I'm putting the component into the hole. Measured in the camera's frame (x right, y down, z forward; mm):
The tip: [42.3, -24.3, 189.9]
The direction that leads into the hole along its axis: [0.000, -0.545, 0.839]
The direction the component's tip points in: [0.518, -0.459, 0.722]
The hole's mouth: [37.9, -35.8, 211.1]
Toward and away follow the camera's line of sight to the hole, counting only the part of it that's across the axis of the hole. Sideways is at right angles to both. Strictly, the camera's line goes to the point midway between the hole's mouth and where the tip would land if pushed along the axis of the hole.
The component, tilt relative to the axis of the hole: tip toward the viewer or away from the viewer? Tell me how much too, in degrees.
Away, 15.1°

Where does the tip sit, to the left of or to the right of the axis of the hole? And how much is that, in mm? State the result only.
Right, 4.8 mm

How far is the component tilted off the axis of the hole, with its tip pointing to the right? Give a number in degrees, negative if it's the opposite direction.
27.7
